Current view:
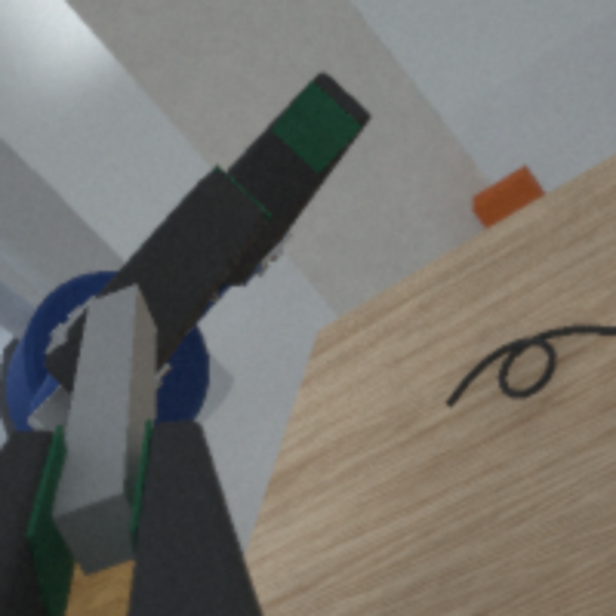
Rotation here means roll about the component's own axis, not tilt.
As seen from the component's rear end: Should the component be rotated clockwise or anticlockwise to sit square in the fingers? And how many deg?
Clockwise, 16.0°
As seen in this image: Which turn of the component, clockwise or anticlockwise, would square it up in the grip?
Clockwise
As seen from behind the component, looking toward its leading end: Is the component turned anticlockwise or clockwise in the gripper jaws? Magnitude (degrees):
Anticlockwise, 16.0°
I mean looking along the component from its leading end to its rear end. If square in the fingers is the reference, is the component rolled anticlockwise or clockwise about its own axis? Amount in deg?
Clockwise, 16.0°
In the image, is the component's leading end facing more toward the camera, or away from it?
Away
